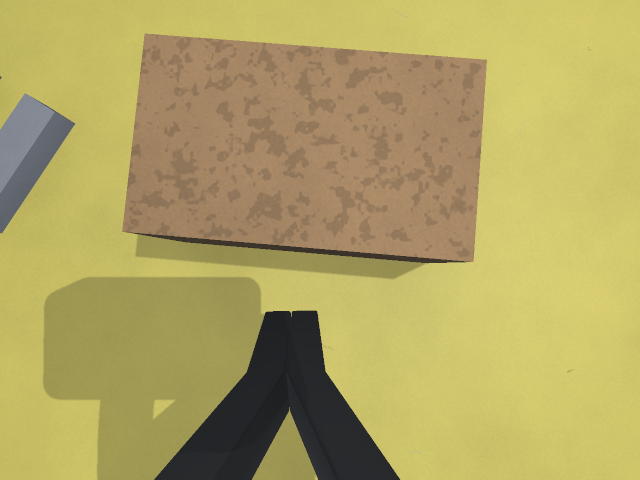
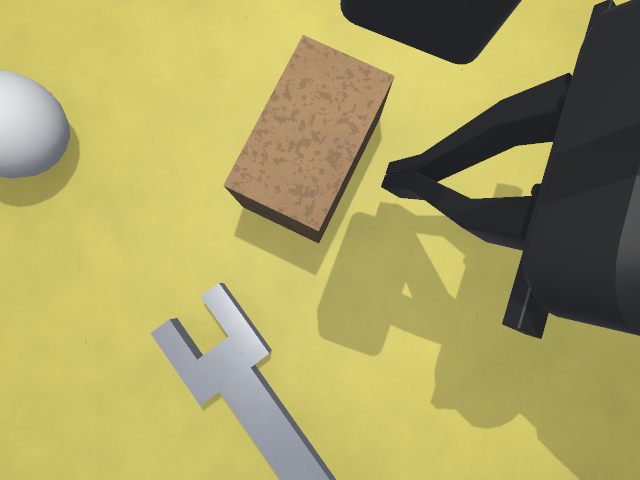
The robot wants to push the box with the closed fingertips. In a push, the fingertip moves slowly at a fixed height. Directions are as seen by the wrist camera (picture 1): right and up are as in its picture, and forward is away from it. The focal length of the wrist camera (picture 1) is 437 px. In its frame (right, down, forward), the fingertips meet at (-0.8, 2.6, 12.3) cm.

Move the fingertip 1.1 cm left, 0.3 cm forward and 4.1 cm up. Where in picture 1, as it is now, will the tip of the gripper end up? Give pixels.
(255, 186)

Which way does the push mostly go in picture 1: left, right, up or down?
up

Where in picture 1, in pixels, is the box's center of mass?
(309, 167)

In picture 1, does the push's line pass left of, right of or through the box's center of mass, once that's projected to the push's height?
Left of it

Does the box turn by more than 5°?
Yes

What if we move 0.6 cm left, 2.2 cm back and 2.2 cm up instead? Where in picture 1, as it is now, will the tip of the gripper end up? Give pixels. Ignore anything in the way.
(259, 255)

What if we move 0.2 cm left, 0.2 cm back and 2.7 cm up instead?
(286, 236)
